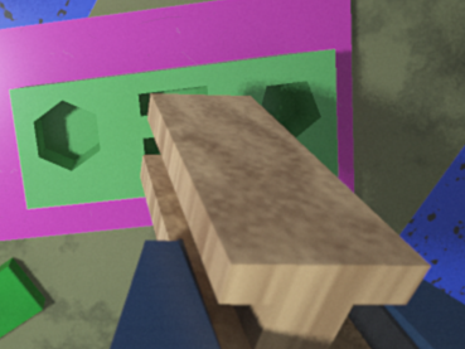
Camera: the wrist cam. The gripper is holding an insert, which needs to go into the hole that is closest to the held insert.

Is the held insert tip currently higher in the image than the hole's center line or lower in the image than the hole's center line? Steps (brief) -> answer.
Tip at x=192, y=138, hole at x=175, y=123
Gap along the axis ≈ 58.5 mm
Pushed straight in, it lands at x=161, y=115
Its miss has a component of 7.9 px toward the top of the picture
Scale that way ≈ 2.13 px/mm
Offset = 7.9 / 2.13 = 3.7 mm
Answer: Higher

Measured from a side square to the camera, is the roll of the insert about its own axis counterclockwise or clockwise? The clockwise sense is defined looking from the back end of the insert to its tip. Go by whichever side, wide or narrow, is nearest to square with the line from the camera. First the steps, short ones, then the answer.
Across its tip, its midline runs from x=145, y=137 to x=238, y=139
Square to the camera, that would run from x=150, y=160 to x=236, y=115
So it's rolled about 34° clockwise
Answer: Clockwise

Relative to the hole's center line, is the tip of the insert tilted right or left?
Left

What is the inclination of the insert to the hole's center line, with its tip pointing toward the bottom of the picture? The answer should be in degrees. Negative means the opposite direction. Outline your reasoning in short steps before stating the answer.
Tip at x=192, y=138
50 mm back along its center line: x=265, y=266
If it were straight, that would be at x=260, y=189
The difference has a component of 83.6 px toward the bottom of the picture
At about 5.13 px/mm, that's 83.6 / 5.13 = 16.3 mm
Its back end leans asin(16.3 / 50) = 19° that way, so its tip points toward the top of the picture
Answer: -19

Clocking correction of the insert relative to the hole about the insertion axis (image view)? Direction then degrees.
CCW 9 deg

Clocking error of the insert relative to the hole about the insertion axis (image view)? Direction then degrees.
CW 9 deg
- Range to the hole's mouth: 17.9 cm
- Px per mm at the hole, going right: 2.2
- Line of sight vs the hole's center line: 14°
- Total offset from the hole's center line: 7.5 mm
